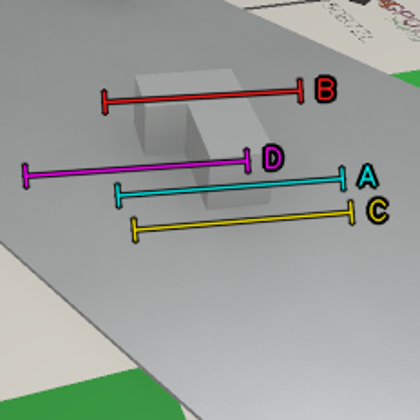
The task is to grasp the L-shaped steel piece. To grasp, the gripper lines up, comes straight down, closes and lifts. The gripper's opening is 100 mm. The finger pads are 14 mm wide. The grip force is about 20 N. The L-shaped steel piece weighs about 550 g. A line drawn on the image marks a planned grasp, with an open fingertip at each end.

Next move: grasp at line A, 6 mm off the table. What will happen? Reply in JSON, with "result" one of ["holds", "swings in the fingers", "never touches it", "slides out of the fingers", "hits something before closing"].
{"result": "holds"}
